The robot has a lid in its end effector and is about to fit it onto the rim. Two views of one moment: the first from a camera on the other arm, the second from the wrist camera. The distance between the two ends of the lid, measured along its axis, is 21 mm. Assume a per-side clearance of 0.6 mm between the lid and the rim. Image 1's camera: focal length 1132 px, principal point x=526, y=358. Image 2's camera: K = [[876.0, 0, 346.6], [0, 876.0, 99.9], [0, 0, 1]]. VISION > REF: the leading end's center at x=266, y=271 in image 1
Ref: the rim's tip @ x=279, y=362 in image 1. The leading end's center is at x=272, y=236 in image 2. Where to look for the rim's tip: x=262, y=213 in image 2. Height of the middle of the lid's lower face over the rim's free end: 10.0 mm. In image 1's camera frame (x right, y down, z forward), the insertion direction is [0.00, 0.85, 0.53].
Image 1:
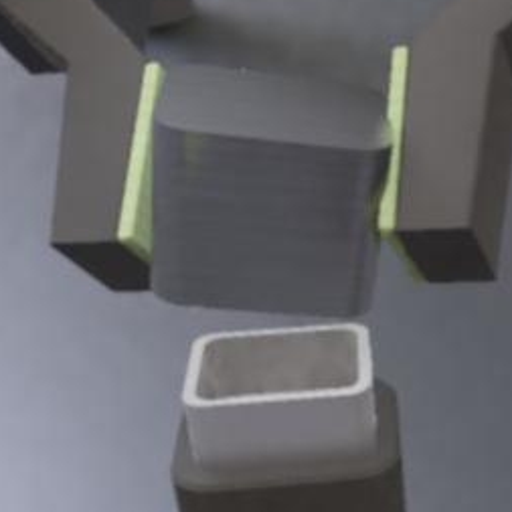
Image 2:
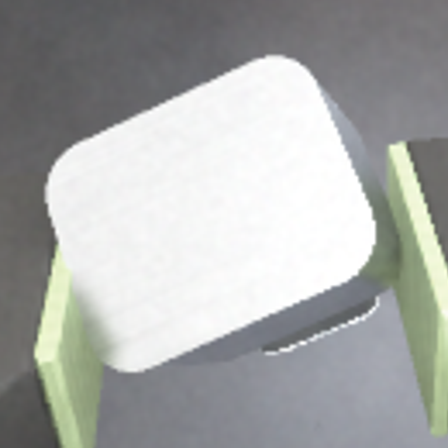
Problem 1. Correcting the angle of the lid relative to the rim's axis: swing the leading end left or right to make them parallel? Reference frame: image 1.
Right
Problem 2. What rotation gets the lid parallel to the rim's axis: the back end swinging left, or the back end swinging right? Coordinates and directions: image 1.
Left
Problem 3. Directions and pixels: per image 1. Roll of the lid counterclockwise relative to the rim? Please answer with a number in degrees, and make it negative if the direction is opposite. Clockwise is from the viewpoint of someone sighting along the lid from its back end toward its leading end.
+1
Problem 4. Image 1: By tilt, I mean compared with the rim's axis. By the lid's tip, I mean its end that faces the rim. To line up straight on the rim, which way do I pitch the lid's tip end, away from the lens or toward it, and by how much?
Toward the lens, 3°
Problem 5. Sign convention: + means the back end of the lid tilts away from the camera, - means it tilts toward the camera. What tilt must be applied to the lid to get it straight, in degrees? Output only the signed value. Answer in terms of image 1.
+3
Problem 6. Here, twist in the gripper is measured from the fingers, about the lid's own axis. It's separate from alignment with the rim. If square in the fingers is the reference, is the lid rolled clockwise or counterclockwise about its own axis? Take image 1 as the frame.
Counterclockwise
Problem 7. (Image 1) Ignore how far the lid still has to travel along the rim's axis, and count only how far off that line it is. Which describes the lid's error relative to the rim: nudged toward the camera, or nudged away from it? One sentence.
It's nudged away from the camera.
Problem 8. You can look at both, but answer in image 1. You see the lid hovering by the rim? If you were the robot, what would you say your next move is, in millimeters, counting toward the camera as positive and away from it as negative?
+4.6 mm
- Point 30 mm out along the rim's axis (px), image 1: x=245, y=122
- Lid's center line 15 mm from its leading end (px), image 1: x=274, y=154
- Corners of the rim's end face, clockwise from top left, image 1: x=195, y=335, x=367, y=322, x=370, y=392, x=179, y=407
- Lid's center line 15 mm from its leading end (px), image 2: x=226, y=218
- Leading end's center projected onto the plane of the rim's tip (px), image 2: x=280, y=249
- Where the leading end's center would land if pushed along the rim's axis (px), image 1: x=276, y=343
